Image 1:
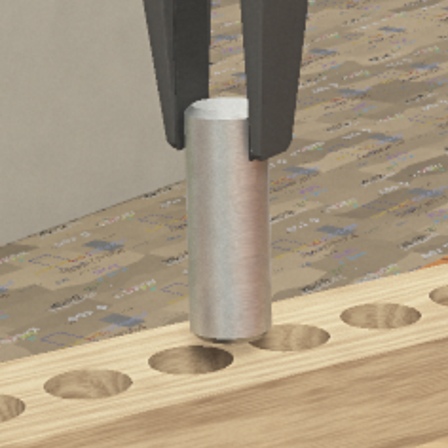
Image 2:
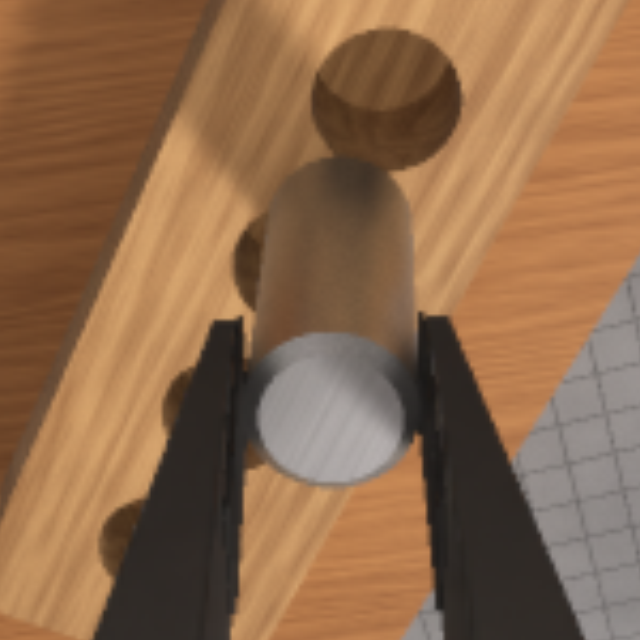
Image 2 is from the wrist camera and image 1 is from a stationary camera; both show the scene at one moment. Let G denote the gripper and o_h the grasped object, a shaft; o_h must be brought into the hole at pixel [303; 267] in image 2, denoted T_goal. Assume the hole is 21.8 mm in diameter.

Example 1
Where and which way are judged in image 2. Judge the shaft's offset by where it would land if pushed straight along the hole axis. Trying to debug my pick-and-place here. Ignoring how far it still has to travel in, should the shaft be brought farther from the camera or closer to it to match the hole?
Farther
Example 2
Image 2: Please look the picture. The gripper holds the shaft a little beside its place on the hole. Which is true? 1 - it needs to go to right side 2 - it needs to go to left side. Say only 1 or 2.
2
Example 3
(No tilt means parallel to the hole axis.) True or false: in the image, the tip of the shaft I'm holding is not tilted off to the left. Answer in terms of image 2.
True
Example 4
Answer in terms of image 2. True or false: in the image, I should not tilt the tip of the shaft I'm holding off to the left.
False
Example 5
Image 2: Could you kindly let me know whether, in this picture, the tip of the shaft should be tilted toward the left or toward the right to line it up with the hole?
The tip should be tilted toward the left.
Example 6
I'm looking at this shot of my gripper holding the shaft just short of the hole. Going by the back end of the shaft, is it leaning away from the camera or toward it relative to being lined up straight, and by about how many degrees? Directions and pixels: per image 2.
Toward the camera, 3°
